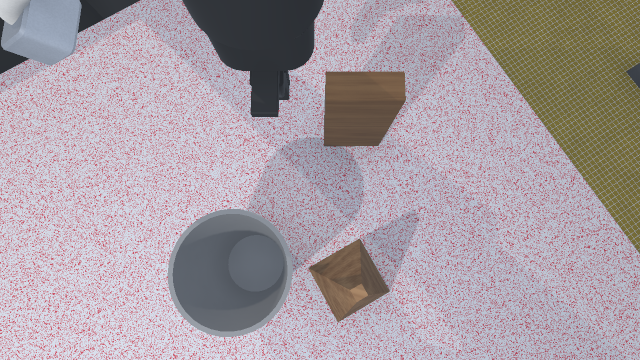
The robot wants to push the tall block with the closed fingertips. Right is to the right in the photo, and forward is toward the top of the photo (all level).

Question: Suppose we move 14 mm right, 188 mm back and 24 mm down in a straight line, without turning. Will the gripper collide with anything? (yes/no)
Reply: yes
